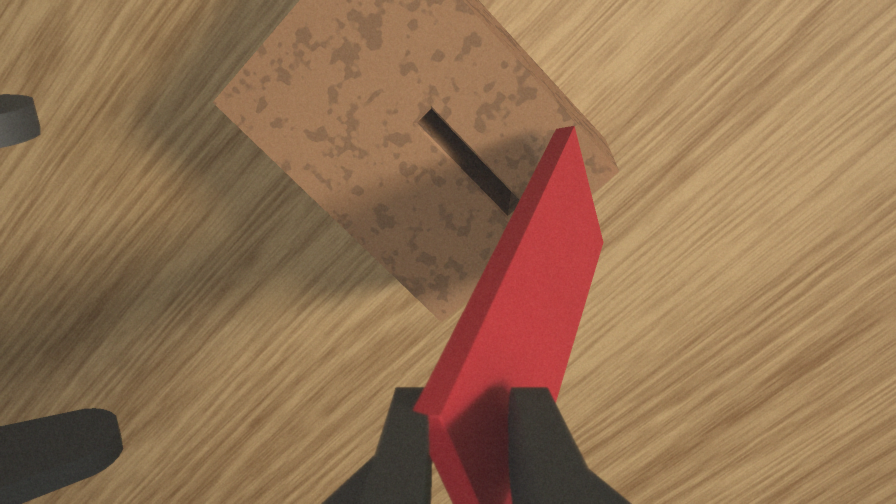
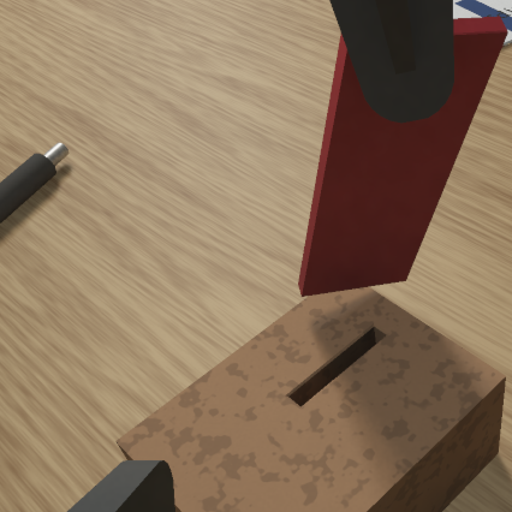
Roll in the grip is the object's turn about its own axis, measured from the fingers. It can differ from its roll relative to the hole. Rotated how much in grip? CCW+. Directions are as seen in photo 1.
+19°
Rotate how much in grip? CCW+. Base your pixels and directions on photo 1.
-19°
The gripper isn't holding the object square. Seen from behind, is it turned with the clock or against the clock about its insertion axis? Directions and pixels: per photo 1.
It's turned against the clock.
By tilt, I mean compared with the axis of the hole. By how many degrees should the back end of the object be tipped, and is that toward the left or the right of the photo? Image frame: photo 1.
13°, toward the right.
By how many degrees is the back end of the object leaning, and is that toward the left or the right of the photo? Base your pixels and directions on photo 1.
13°, toward the left.
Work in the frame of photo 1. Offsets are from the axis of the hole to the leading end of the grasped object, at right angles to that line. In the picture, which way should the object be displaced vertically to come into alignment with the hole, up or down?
Up
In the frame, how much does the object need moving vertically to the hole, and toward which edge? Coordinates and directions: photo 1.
3 mm, toward the top edge
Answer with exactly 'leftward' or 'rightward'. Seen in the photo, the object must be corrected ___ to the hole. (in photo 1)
leftward
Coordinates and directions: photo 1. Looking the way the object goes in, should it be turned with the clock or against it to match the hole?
Against it
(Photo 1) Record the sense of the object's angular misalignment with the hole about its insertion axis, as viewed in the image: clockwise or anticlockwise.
clockwise
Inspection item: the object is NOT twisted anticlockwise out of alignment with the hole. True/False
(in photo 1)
True
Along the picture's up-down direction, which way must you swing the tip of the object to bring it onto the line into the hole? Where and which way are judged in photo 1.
Downward
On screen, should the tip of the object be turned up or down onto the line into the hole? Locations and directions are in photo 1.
down
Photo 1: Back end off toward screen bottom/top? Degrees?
Toward screen bottom, 14°
